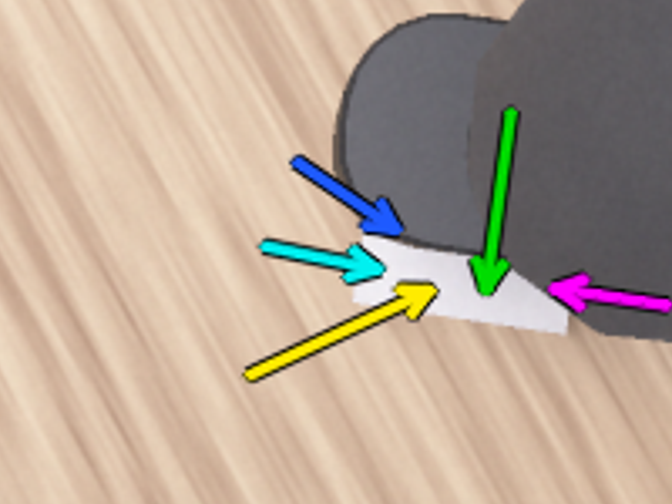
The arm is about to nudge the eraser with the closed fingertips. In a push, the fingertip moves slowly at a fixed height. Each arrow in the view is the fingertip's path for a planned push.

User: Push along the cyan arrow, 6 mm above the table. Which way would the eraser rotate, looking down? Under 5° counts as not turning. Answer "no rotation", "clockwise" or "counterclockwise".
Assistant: no rotation
